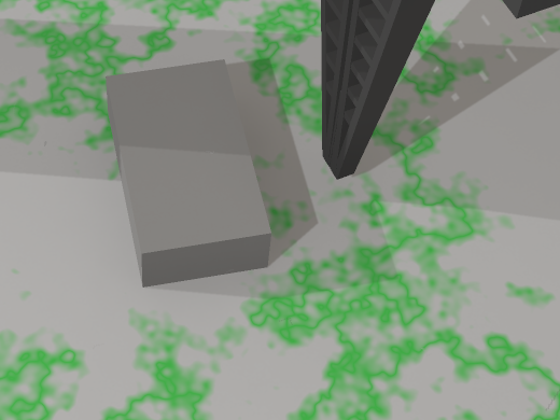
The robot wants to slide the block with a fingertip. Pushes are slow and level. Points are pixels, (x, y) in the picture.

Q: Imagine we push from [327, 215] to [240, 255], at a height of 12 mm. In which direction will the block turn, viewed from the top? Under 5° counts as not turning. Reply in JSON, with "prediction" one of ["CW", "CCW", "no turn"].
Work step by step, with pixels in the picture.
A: In the picture, it goes mostly left.
The center of mass is at [184, 169]. Projected to the push's height, it's at [185, 162].
The push's line passes below the center of mass.
Pushing left, below the center of mass, turns it clockwise.
Answer: {"prediction": "CW"}
